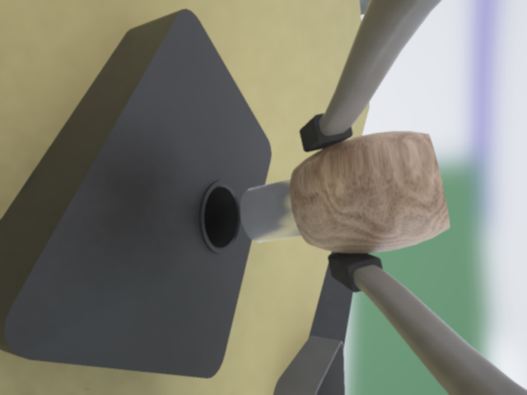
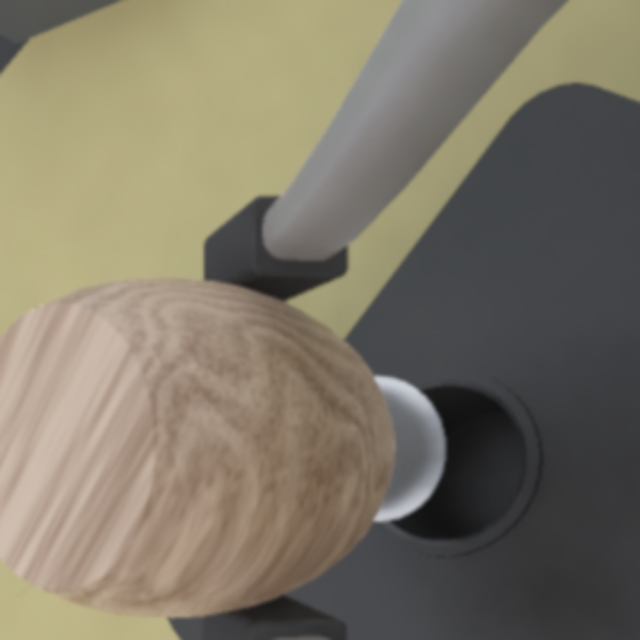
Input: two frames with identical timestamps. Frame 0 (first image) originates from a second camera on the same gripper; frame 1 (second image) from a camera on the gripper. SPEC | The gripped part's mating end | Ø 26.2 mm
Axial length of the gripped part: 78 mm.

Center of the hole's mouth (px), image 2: (437, 461)
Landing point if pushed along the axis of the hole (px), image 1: (228, 215)
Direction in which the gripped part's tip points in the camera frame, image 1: [-0.87, 0.19, 0.45]
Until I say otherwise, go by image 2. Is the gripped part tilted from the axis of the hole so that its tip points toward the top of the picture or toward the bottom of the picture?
Up
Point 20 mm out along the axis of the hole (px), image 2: (384, 443)
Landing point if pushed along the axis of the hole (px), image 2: (414, 460)
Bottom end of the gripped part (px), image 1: (254, 215)
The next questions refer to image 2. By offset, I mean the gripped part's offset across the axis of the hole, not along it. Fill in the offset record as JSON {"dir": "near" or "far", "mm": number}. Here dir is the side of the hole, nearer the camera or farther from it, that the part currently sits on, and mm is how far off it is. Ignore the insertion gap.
{"dir": "far", "mm": 4.3}
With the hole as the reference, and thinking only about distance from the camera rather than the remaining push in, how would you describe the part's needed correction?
Closer to the camera
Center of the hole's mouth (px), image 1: (224, 217)
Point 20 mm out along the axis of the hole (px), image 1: (260, 217)
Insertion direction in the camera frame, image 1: [-0.90, 0.03, 0.44]
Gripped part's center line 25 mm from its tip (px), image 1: (302, 206)
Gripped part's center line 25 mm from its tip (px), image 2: (298, 448)
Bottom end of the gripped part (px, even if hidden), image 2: (376, 448)
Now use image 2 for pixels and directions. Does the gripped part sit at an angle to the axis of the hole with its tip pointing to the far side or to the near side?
Far side
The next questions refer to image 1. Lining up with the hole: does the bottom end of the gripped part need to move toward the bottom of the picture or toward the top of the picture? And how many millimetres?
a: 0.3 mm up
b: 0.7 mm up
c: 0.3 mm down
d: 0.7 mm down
d
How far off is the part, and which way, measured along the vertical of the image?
0.7 mm toward the top
